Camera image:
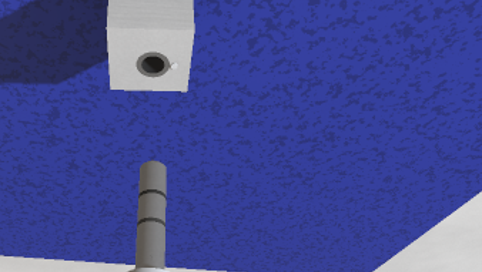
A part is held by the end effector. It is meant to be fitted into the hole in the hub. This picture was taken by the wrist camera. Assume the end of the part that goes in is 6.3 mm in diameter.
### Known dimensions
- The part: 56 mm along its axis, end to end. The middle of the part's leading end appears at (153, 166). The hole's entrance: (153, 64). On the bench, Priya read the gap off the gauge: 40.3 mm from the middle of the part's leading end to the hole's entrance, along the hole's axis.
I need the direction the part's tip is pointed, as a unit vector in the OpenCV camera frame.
[0.02, -0.85, 0.52]
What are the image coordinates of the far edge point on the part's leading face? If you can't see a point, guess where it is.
(153, 171)
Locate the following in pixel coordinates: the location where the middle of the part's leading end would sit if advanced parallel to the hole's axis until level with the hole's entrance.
(153, 48)
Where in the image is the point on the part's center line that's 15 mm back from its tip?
(151, 219)
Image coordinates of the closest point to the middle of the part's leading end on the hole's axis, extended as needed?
(152, 180)
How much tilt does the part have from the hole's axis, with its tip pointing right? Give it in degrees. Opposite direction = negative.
+1
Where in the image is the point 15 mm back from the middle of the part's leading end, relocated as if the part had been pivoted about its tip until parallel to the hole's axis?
(153, 220)
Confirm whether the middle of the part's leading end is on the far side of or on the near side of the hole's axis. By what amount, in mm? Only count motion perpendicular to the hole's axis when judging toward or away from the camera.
6.2 mm to the near side
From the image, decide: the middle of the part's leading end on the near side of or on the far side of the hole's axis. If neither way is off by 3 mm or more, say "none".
near side
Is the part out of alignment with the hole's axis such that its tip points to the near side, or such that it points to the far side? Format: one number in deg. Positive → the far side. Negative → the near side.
+2
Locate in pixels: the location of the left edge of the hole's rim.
(141, 64)
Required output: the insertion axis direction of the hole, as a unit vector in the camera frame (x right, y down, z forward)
[0.00, -0.87, 0.49]
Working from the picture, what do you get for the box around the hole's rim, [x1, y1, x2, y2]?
[141, 56, 164, 73]
